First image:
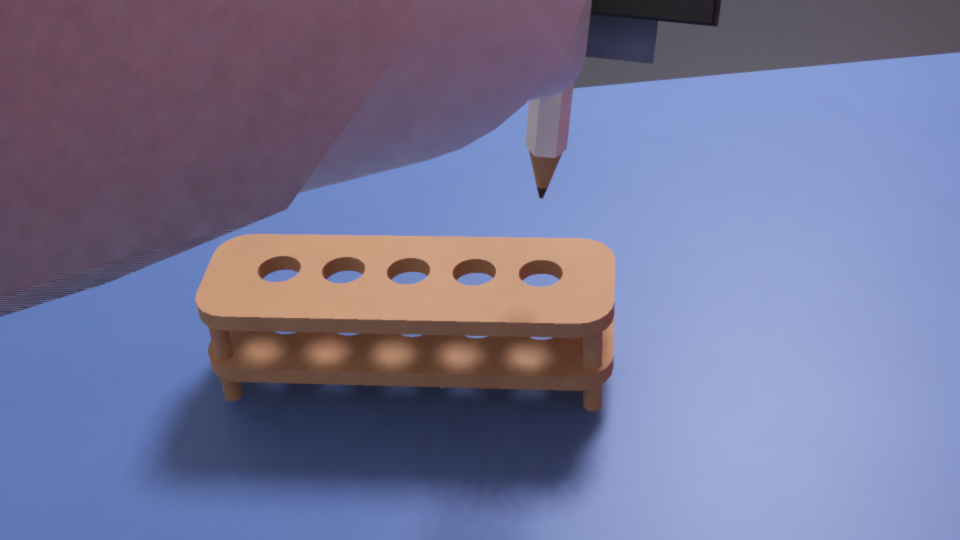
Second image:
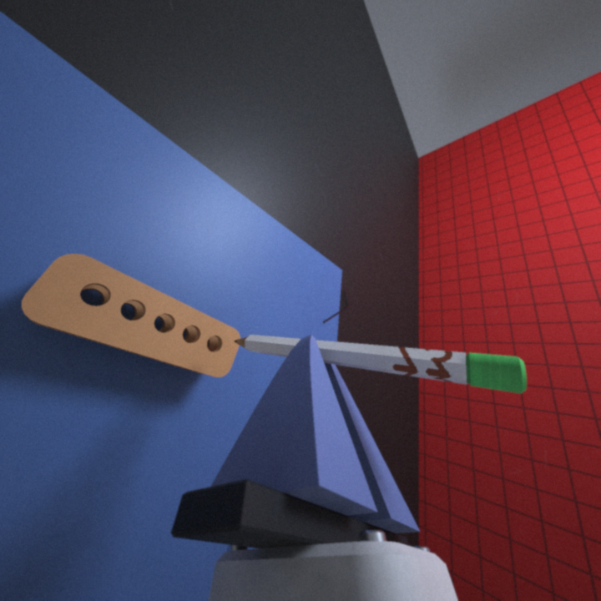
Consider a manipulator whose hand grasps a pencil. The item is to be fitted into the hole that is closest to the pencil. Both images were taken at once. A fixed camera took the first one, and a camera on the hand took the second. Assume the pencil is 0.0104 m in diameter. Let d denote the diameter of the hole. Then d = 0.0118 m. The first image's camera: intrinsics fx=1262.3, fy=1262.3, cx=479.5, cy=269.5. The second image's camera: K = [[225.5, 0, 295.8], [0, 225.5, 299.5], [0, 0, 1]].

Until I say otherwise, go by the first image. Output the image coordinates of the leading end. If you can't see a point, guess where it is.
[541, 197]
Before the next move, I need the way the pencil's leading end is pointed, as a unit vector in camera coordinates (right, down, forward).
[-0.05, 0.77, 0.63]
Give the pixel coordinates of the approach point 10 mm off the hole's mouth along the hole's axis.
[539, 243]
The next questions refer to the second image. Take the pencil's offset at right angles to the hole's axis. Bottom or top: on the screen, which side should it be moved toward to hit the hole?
bottom
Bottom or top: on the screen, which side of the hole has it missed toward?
top
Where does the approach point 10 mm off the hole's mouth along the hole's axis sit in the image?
[222, 344]
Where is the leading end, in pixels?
[234, 341]
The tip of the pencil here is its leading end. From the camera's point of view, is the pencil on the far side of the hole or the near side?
The far side
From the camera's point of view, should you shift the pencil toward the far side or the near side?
The near side
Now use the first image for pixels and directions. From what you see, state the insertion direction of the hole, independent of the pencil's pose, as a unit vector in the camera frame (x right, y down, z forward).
[0.05, 0.79, 0.61]
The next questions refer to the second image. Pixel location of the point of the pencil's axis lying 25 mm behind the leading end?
[261, 344]
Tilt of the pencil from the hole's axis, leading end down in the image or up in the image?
Up
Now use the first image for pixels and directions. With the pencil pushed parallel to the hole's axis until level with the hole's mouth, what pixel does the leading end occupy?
[543, 267]
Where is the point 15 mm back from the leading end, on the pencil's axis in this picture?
[545, 149]
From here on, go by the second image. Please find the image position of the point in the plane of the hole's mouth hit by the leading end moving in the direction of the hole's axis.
[216, 340]
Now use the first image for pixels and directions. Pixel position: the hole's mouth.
[540, 273]
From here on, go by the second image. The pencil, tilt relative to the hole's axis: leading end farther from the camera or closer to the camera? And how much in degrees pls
5° closer
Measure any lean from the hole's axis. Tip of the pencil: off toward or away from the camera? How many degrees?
Toward, 5°
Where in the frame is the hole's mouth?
[214, 343]
